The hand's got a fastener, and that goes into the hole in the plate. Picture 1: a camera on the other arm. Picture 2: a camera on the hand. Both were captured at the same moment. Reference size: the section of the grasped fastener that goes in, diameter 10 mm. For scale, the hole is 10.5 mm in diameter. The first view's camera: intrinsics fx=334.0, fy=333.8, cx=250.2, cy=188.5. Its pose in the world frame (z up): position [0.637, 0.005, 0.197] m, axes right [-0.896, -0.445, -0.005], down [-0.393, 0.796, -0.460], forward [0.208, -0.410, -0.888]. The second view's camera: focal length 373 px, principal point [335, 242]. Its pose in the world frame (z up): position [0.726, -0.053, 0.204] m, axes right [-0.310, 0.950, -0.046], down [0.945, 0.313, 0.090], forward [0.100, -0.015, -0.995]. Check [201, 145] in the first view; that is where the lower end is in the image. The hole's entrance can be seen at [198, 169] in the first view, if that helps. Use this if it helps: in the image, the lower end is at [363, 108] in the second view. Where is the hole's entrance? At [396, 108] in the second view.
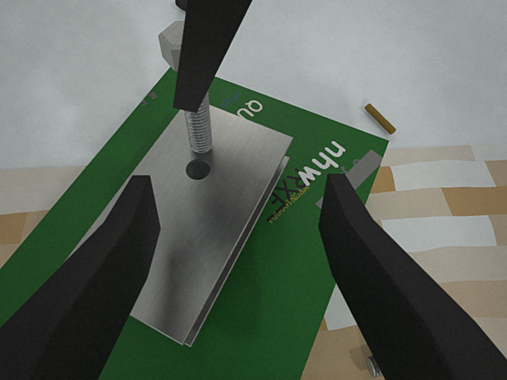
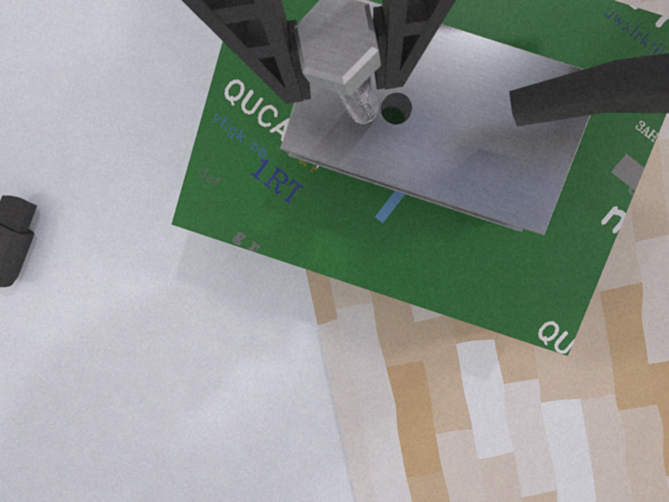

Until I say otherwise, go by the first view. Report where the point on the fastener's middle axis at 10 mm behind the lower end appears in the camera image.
[199, 128]
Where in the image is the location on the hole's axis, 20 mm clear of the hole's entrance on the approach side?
[190, 141]
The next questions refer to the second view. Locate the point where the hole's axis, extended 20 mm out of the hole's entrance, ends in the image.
[404, 89]
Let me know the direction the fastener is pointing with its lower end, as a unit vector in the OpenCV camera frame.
[0.19, -0.07, 0.98]
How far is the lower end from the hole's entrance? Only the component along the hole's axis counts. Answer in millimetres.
2.2 mm
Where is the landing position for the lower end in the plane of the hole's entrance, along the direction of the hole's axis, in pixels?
[363, 110]
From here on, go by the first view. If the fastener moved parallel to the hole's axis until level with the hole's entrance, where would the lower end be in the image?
[202, 147]
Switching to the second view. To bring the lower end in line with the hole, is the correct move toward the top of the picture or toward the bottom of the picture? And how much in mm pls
0.6 mm up
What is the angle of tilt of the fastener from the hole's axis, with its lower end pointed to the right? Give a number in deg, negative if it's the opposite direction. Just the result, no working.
+8
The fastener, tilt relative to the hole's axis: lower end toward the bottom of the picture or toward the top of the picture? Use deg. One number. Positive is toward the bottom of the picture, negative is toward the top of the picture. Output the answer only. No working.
+1
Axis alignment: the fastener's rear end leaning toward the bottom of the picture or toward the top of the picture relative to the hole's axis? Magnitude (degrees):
1° up
